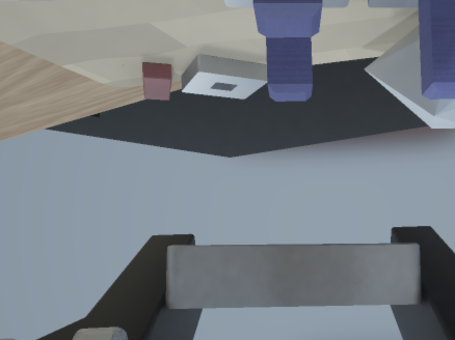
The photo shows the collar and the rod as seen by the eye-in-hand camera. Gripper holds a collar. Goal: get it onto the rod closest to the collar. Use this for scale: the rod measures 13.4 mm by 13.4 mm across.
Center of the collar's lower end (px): (295, 252)
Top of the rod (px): (288, 28)
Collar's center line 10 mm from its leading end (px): (296, 300)
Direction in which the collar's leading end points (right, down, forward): [-0.02, -0.99, 0.12]
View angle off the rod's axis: 67°
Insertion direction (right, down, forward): [-0.03, -1.00, 0.02]
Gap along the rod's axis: 46.5 mm
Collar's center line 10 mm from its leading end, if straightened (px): (297, 299)
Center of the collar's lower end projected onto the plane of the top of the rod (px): (288, 34)
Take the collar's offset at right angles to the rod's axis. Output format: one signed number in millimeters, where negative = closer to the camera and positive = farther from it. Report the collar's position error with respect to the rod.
3.1
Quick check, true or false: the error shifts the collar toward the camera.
False
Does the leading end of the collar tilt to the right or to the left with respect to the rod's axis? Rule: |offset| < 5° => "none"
none
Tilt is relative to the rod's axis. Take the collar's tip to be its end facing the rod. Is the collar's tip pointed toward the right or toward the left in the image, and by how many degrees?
Toward the right, 2°
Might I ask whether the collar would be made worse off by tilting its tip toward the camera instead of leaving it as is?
No
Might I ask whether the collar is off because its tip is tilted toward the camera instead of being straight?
No
